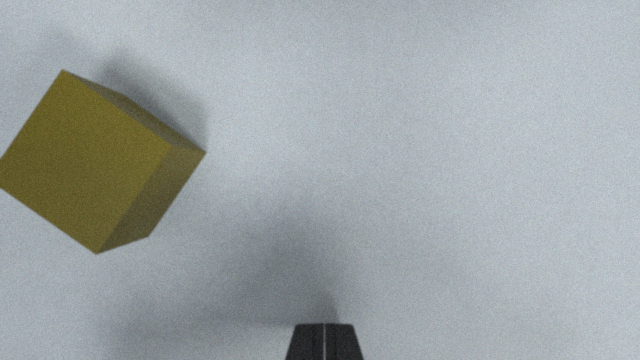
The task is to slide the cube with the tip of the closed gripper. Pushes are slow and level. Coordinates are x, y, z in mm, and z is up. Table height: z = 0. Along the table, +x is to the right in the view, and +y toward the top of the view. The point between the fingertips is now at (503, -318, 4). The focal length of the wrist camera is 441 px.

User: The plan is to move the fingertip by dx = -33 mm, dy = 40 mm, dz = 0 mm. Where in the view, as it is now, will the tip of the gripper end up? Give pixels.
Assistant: (183, 158)

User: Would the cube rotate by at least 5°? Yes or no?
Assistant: Yes

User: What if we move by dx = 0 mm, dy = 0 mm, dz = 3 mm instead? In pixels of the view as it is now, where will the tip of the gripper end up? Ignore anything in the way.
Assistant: (324, 335)
